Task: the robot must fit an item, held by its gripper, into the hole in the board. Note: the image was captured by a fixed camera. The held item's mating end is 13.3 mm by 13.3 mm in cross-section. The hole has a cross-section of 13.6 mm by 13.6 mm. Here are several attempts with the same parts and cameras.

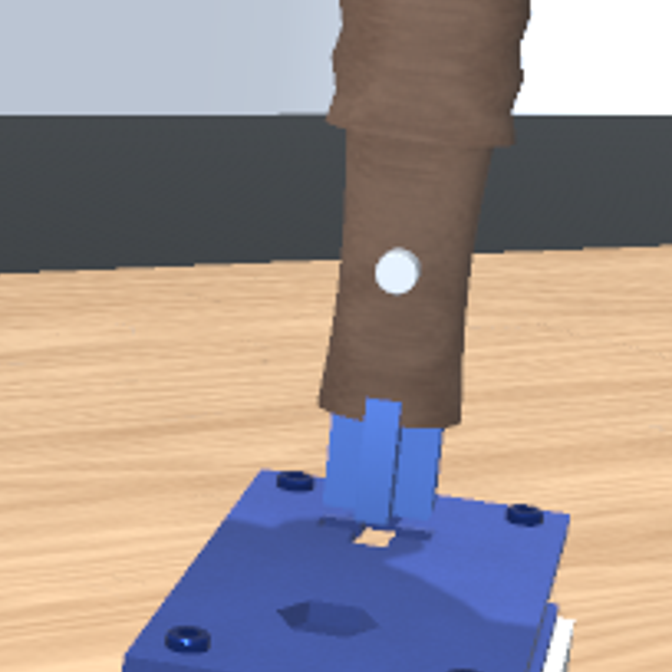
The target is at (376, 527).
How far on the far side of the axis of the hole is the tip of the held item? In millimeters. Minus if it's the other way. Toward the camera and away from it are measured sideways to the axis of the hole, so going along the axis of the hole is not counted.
0.0

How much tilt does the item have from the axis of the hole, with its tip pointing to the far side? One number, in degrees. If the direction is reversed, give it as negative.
0.0
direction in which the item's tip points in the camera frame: [-0.11, 0.96, 0.26]

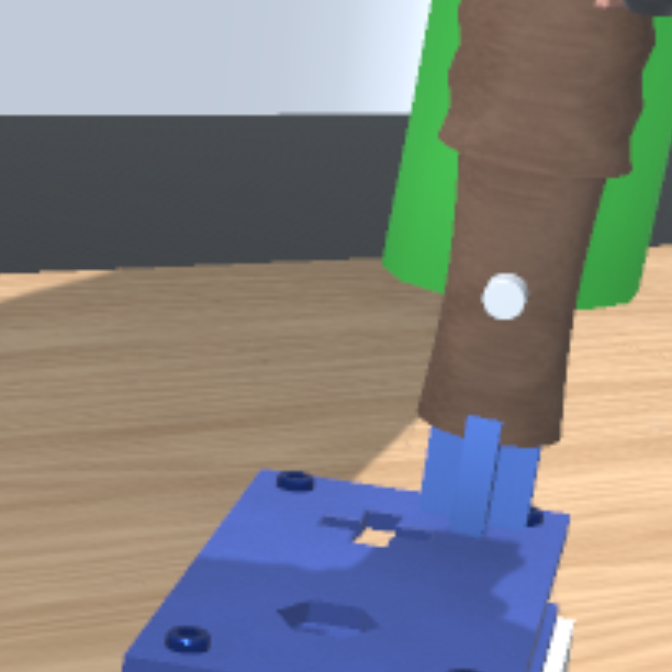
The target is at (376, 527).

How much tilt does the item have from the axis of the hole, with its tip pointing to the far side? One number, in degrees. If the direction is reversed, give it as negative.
7.6
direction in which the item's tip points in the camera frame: [-0.14, 0.91, 0.39]

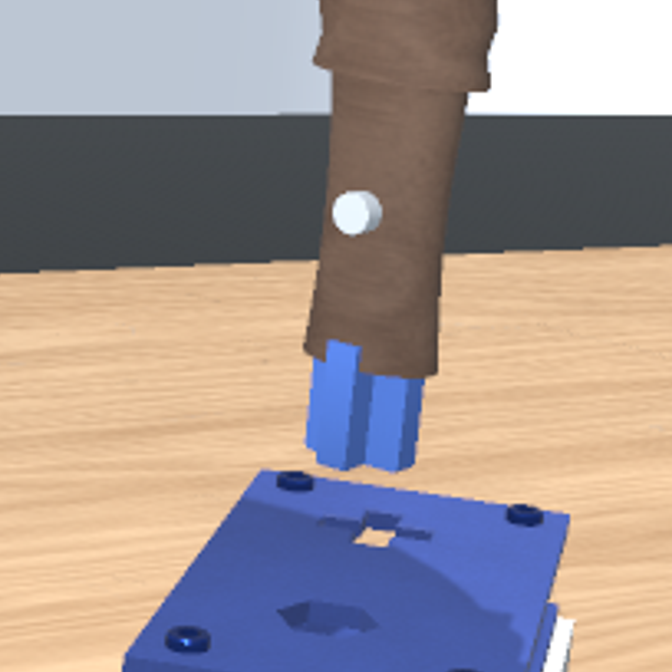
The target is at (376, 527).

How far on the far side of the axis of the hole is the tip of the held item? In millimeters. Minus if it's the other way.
-0.7

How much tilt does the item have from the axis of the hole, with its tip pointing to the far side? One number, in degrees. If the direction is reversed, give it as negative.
-0.1
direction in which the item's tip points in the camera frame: [-0.11, 0.96, 0.26]

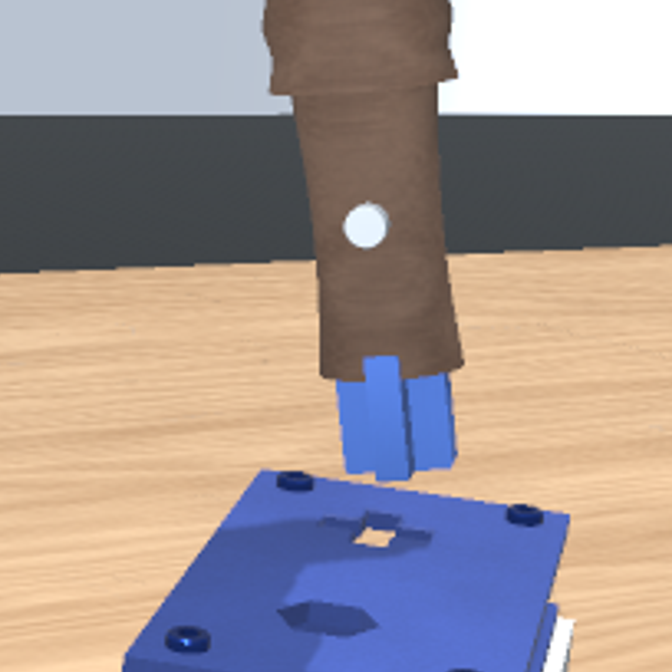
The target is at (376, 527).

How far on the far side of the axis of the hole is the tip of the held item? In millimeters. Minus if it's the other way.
0.4

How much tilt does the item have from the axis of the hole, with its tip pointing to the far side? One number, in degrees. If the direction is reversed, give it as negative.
-1.6
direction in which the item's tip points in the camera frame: [0.09, 0.97, 0.23]

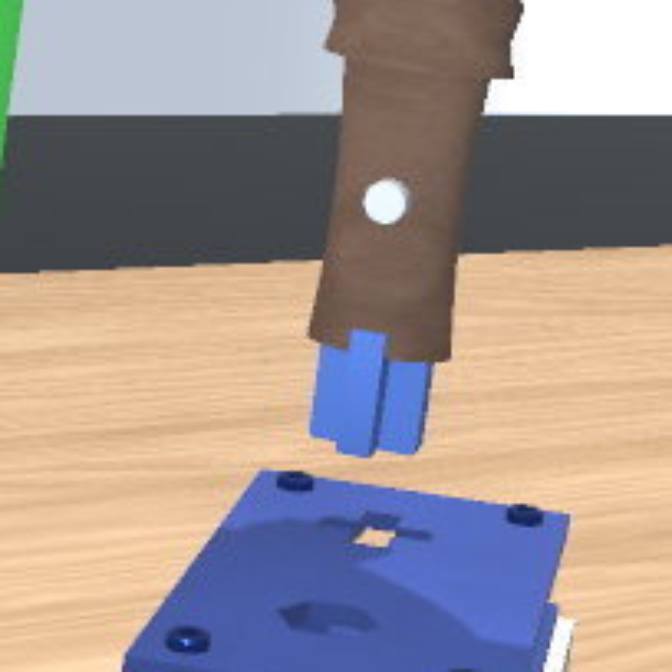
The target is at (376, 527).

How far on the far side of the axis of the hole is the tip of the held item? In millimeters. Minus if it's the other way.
0.3

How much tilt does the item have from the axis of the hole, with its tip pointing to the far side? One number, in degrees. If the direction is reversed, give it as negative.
0.1
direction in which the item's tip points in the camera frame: [-0.14, 0.96, 0.26]

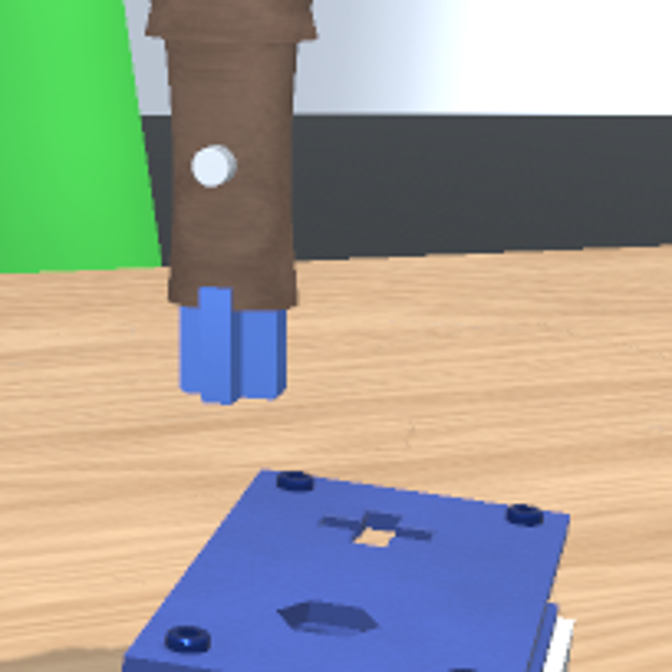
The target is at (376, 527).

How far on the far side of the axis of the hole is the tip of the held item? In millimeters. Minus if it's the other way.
27.4

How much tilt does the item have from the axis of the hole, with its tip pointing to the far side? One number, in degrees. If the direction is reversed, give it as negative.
-1.1
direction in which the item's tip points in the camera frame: [-0.01, 0.97, 0.24]

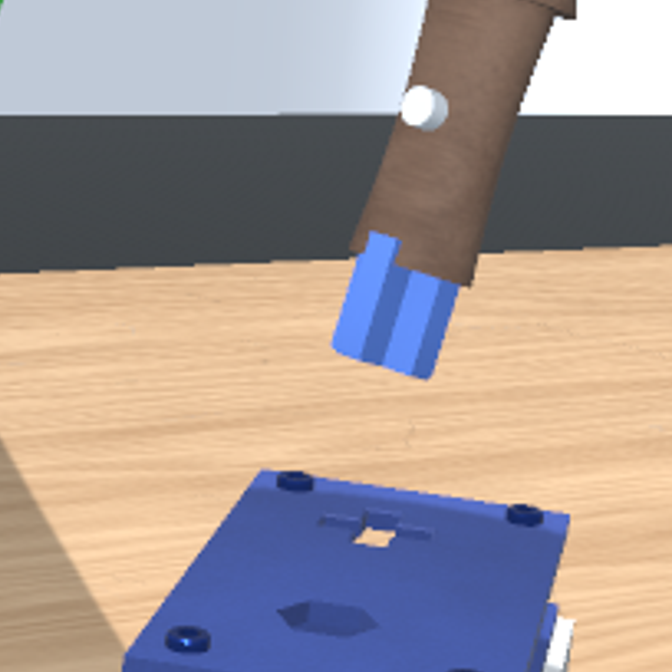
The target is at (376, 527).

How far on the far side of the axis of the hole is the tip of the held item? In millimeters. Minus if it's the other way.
4.5

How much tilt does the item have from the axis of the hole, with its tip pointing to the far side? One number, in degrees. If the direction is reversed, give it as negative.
-11.2
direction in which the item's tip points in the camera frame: [-0.30, 0.95, 0.06]

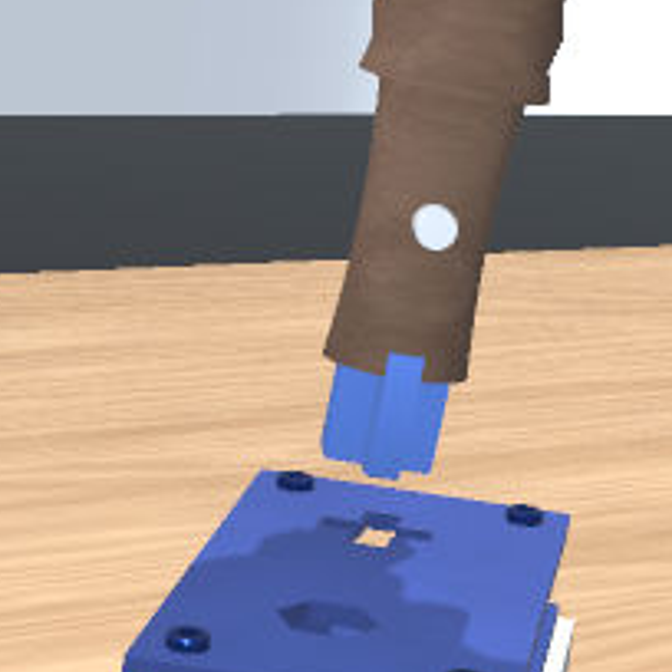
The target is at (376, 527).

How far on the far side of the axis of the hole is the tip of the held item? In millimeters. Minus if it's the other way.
-1.9

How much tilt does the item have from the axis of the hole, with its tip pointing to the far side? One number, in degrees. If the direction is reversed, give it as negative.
0.7
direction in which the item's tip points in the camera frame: [-0.20, 0.94, 0.27]
